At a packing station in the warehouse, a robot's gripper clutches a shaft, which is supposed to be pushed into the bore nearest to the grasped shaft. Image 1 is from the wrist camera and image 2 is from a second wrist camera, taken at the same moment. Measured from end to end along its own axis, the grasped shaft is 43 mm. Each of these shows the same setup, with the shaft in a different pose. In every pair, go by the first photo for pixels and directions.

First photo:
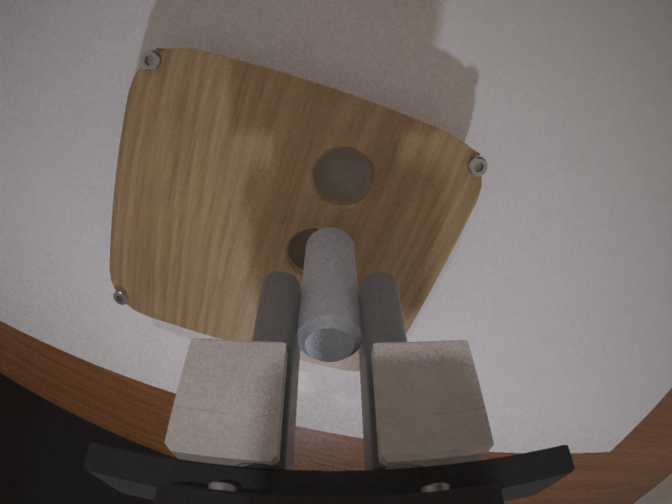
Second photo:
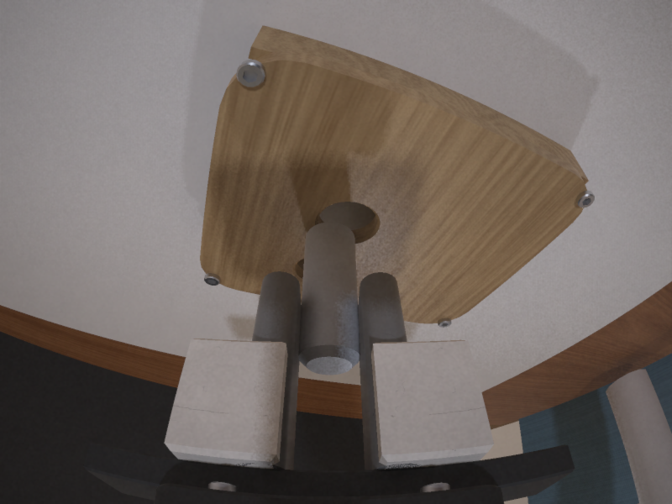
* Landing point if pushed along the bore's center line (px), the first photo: (330, 244)
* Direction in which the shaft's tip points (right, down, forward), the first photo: [-0.01, -0.53, 0.85]

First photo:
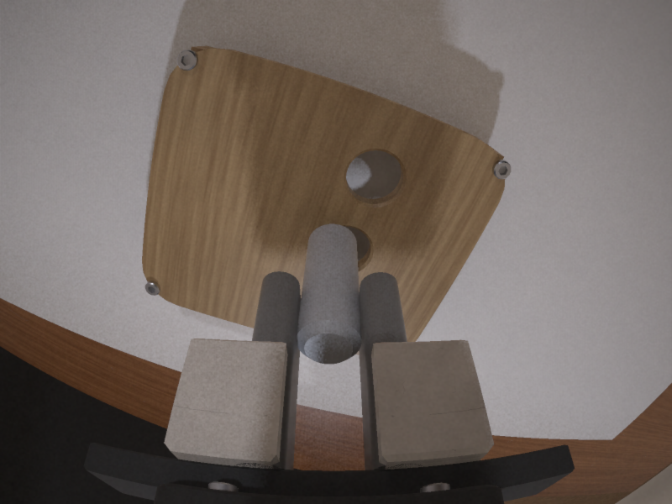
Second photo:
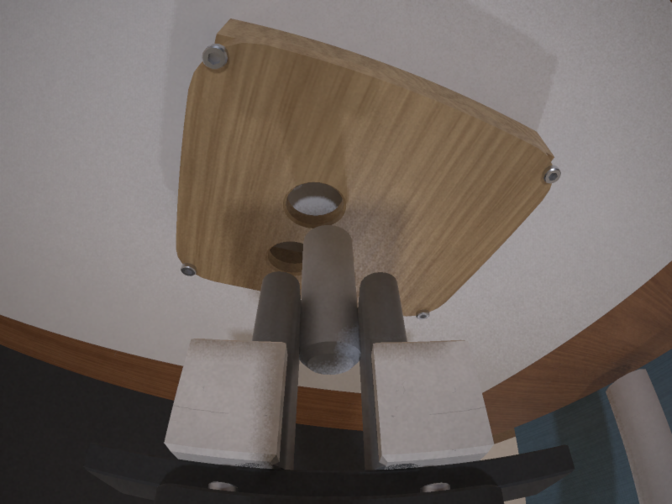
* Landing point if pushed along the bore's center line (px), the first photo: (332, 231)
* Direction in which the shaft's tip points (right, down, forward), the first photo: [0.01, -0.58, 0.81]

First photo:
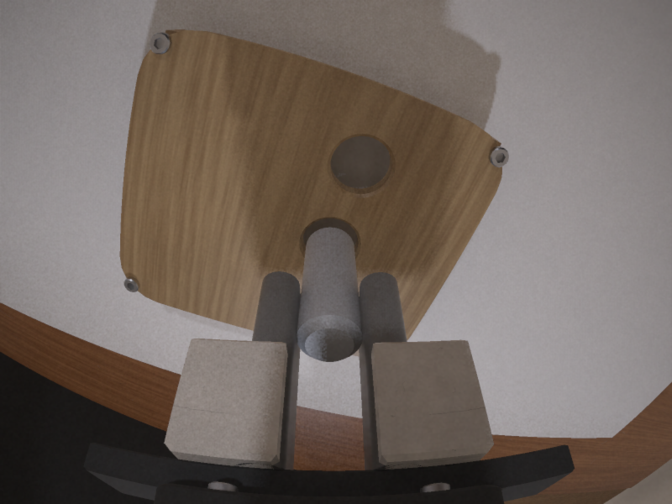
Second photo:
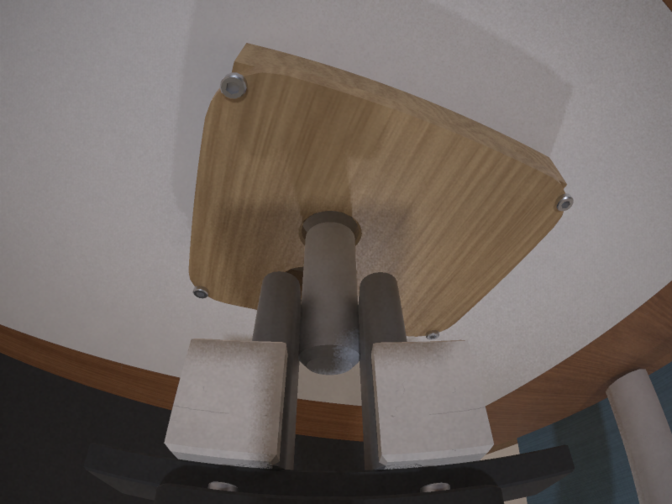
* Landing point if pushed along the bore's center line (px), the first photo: (330, 244)
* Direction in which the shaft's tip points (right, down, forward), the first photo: [-0.01, -0.53, 0.85]
